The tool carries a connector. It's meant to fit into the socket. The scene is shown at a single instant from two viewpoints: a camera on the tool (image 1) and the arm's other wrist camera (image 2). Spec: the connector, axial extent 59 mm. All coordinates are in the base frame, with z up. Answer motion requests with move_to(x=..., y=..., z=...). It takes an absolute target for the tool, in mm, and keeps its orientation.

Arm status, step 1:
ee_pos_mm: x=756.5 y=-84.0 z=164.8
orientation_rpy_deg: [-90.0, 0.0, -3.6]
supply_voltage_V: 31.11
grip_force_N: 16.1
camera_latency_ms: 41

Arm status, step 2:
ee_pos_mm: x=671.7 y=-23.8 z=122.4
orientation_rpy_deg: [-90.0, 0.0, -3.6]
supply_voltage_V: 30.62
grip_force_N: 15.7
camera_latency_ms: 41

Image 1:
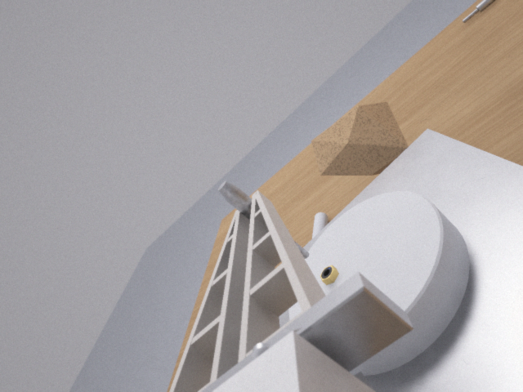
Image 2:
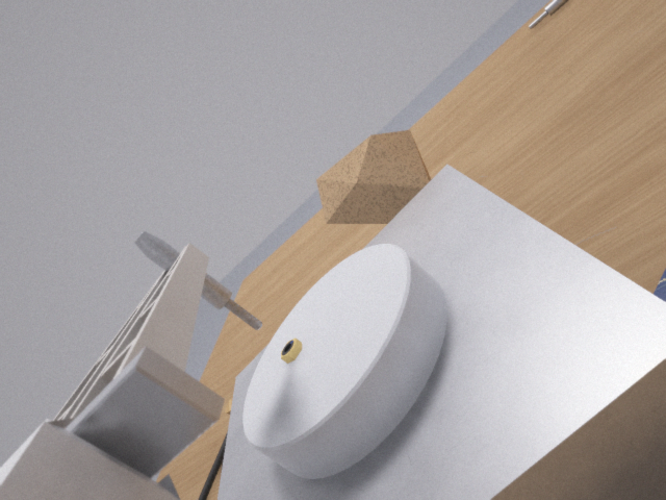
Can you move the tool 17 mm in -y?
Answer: move_to(x=671.7, y=-40.8, z=122.4)

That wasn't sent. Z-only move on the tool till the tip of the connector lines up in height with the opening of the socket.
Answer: move_to(x=671.7, y=-23.8, z=107.3)
